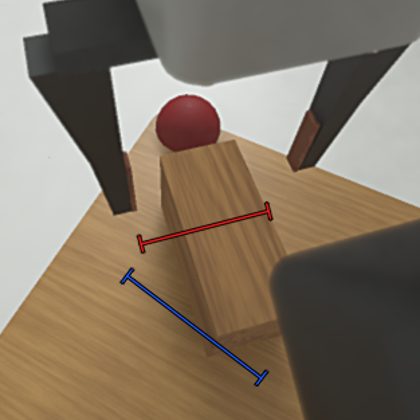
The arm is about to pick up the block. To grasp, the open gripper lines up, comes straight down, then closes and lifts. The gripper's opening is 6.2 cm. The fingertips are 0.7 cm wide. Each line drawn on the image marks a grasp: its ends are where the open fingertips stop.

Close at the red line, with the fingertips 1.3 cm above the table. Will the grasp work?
Yes.
